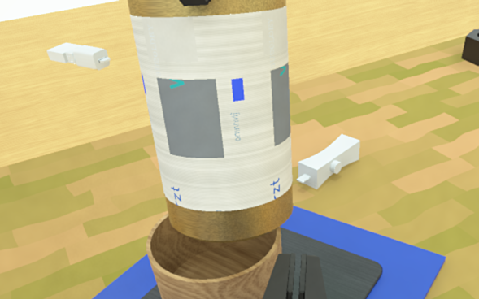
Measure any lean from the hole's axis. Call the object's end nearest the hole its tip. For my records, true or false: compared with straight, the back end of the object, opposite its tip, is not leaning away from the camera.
False
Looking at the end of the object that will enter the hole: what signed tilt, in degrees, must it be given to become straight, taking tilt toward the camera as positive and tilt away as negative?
-10°
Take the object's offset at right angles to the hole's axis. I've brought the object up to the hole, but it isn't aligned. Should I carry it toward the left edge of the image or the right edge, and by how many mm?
The left edge, 8.3 mm
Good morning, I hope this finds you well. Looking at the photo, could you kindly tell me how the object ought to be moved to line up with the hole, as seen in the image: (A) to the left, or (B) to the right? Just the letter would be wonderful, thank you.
A
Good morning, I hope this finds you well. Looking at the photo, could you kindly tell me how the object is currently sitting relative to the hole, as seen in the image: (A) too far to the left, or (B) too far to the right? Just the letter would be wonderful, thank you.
B
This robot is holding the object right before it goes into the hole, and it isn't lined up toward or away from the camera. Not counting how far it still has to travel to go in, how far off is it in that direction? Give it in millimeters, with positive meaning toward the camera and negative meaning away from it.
-3.7 mm
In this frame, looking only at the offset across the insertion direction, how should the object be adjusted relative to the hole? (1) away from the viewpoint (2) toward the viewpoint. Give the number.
2
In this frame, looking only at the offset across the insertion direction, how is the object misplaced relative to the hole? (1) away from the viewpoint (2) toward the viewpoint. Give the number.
1
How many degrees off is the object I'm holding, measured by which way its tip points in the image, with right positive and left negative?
-2°
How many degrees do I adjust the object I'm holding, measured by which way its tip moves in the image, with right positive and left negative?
2°
